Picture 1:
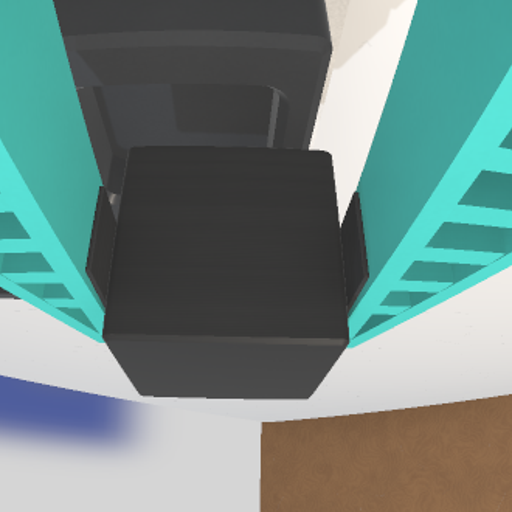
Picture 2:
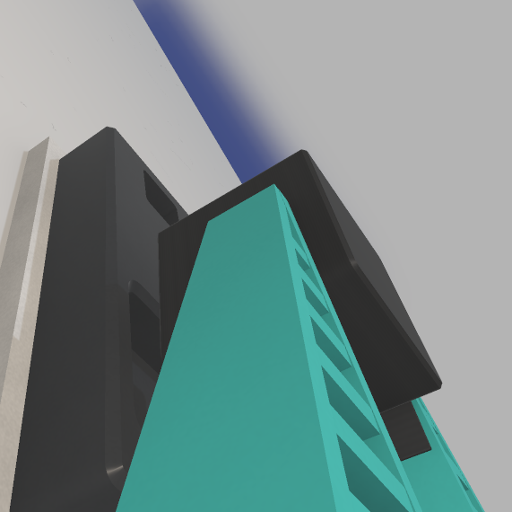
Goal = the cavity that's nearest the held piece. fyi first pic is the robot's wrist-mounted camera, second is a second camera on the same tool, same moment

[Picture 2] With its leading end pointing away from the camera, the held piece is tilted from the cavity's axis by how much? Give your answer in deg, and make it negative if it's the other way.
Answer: 3

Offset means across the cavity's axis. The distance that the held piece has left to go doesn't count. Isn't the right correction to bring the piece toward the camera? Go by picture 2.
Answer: No

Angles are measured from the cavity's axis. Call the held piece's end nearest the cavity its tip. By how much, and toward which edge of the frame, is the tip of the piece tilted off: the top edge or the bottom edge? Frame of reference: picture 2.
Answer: 2° toward the top edge

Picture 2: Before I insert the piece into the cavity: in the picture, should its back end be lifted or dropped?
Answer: Lifted

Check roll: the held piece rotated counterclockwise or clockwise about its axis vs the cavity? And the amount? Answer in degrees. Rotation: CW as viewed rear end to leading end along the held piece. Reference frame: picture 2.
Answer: 0°
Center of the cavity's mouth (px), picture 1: [179, 154]
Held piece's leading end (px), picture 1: [228, 202]
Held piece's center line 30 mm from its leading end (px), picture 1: [225, 335]
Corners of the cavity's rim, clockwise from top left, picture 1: [67, 94], [281, 93], [265, 203], [107, 201]
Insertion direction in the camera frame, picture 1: [0.02, -0.95, 0.30]
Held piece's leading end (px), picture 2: [208, 340]
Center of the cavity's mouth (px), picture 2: [190, 395]
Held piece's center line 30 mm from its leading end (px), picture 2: [334, 277]
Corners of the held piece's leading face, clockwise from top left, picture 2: [157, 235], [241, 326], [264, 458], [160, 360]
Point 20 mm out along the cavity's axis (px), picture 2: [265, 355]
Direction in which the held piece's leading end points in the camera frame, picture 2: [-0.80, 0.50, 0.33]
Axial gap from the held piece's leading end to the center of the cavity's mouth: 12 mm
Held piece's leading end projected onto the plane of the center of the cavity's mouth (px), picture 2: [161, 366]
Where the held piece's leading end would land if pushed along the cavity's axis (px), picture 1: [230, 156]
